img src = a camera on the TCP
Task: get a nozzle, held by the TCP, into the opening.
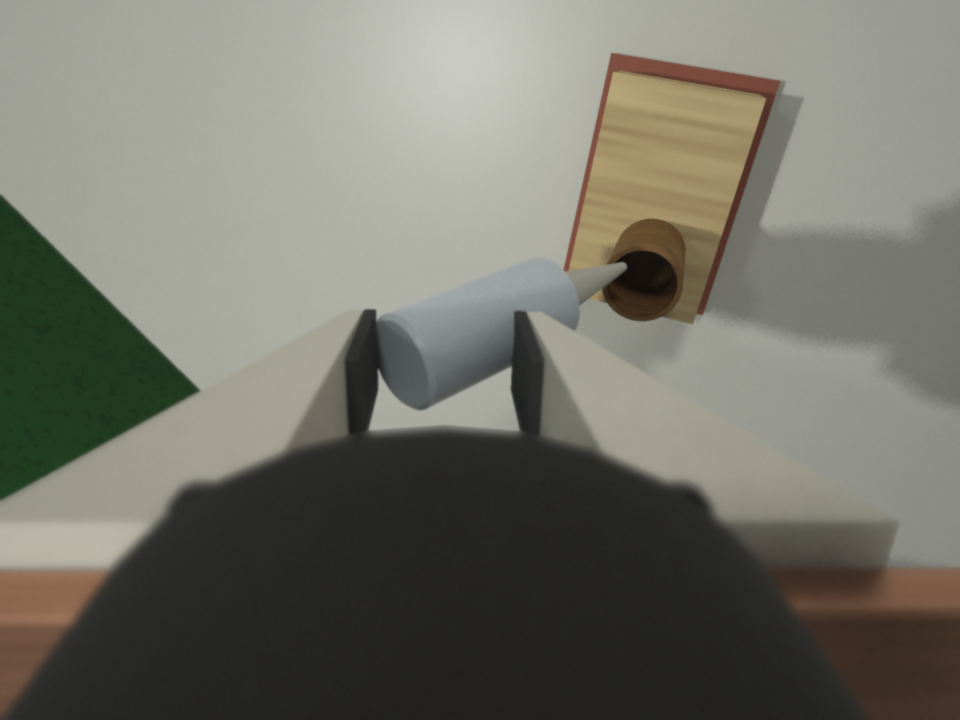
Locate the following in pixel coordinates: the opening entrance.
(641, 284)
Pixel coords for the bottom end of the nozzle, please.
(623, 266)
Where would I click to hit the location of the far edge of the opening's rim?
(631, 315)
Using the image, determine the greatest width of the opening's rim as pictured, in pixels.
71
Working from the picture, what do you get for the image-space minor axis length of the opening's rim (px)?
66
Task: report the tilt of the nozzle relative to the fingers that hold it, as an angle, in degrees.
51
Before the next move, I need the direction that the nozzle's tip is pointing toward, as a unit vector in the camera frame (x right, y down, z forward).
[0.75, -0.36, 0.56]
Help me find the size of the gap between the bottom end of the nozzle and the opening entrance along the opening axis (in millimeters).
6.1
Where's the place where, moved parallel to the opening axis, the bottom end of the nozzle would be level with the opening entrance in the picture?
(625, 260)
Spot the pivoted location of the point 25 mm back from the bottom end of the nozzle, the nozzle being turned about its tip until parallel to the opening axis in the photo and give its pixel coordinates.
(611, 296)
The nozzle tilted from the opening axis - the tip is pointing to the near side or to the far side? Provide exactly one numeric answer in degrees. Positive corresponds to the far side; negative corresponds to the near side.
-13
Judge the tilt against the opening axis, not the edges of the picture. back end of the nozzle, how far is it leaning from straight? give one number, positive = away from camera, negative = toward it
+13°
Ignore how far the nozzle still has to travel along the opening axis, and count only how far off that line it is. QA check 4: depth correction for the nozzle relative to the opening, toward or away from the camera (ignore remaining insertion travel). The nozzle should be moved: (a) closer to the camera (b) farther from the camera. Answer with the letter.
b
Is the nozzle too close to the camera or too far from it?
Too close
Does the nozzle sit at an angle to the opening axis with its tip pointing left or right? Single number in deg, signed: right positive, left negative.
29
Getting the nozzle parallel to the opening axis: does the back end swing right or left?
right
